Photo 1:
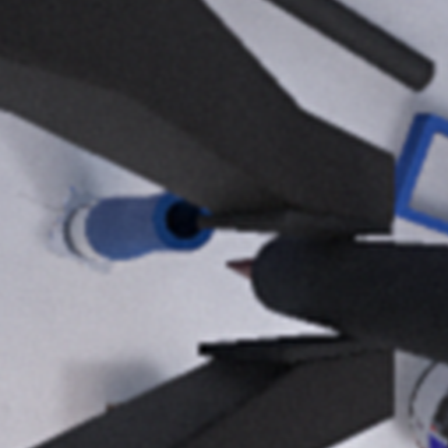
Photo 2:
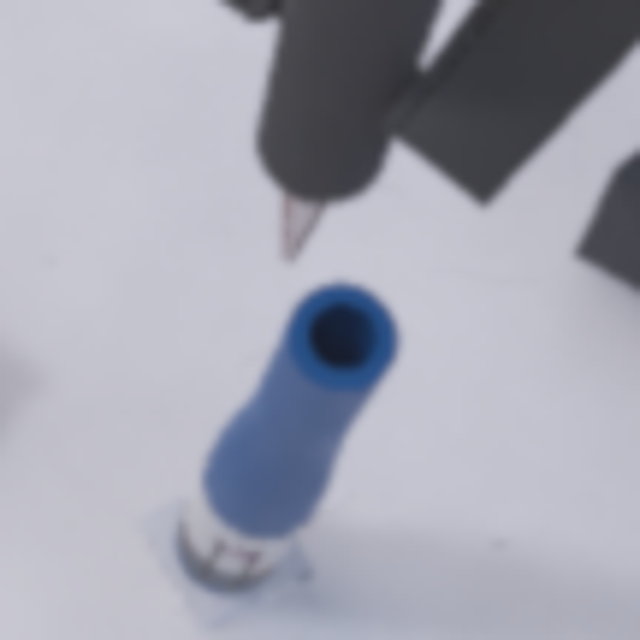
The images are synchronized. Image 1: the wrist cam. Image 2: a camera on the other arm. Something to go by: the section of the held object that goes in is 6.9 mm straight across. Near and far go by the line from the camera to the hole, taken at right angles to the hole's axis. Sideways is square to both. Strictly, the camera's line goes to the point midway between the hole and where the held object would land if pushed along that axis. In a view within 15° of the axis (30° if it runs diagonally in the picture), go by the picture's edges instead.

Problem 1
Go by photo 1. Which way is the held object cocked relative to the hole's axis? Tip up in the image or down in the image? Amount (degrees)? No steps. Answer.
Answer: Up, 2 degrees

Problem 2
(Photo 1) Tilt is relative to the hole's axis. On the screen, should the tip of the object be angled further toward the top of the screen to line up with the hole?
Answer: No

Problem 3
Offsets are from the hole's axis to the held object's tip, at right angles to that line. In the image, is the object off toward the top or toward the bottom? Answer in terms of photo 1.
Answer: Bottom

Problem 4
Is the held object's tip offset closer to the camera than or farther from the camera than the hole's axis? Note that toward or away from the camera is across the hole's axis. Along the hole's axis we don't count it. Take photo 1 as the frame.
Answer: Farther

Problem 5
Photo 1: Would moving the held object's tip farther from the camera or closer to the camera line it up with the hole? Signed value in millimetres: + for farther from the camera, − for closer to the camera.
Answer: -3
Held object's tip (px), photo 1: [228, 264]
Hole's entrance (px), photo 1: [184, 219]
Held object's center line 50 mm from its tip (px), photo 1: [350, 286]
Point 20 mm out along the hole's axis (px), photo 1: [214, 216]
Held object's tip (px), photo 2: [288, 256]
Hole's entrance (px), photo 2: [343, 336]
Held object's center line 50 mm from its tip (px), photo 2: [352, 37]
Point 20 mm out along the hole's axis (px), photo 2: [375, 278]
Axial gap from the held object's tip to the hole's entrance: 18 mm
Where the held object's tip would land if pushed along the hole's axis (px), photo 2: [266, 311]
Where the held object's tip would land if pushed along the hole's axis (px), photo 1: [200, 263]

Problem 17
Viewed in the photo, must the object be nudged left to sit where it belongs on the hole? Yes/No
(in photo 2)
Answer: No
